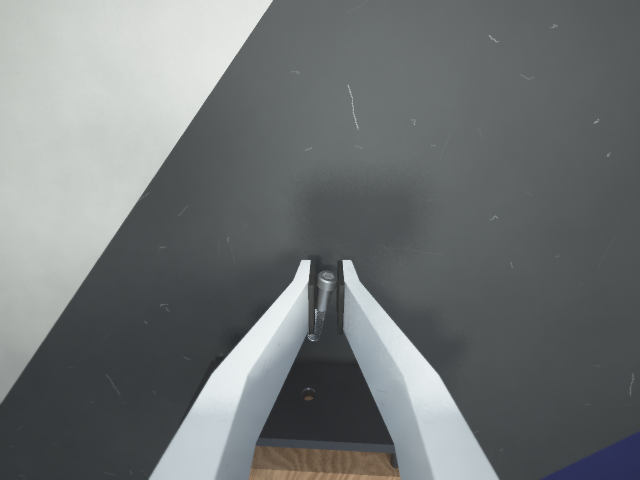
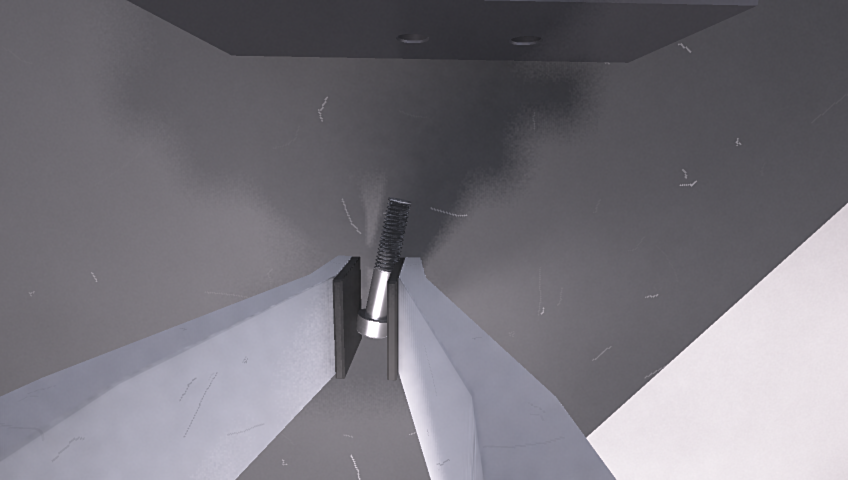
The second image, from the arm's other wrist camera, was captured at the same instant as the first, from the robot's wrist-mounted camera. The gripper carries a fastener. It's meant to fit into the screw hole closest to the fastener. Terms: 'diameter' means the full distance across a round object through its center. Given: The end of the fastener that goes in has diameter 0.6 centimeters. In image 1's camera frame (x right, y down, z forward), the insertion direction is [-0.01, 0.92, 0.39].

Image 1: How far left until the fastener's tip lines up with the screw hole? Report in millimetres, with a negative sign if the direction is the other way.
+2.8
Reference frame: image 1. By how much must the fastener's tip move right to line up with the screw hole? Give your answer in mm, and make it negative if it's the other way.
-2.8
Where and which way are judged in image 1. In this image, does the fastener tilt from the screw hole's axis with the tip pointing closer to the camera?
no
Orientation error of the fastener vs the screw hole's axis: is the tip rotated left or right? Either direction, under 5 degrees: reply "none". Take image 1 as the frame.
left
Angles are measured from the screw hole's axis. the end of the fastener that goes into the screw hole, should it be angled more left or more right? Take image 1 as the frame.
right
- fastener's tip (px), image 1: [313, 336]
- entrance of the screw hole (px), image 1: [308, 394]
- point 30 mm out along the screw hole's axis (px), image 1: [307, 348]
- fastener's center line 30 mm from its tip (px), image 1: [326, 284]
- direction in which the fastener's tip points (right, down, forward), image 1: [-0.21, 0.88, 0.42]
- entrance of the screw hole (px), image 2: [412, 38]
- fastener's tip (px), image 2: [400, 199]
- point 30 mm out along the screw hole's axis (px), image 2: [411, 175]
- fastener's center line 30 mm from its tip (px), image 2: [376, 315]
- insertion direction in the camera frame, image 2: [0.01, -0.98, -0.20]
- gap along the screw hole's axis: 35.9 mm
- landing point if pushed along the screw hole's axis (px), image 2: [400, 39]
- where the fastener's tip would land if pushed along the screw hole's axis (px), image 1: [314, 392]
